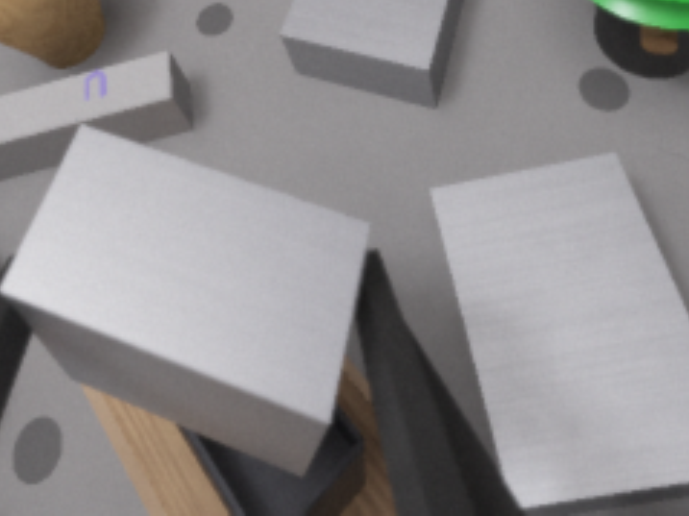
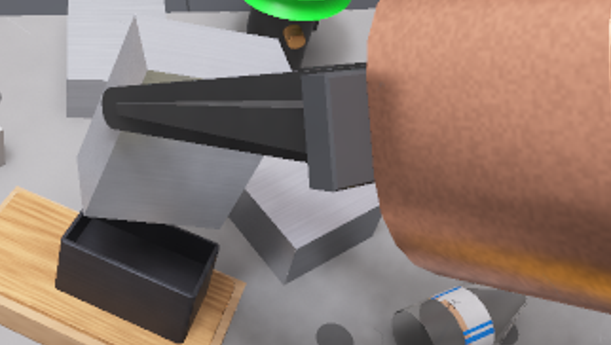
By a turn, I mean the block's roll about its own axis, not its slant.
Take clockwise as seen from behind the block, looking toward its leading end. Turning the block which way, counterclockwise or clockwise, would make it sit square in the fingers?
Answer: Counterclockwise

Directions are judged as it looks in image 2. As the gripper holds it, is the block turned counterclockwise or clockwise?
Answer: Clockwise

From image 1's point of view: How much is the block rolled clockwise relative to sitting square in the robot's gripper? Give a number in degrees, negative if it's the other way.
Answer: 19

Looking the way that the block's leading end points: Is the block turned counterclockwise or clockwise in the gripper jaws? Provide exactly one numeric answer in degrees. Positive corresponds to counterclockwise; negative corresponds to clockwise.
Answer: -19
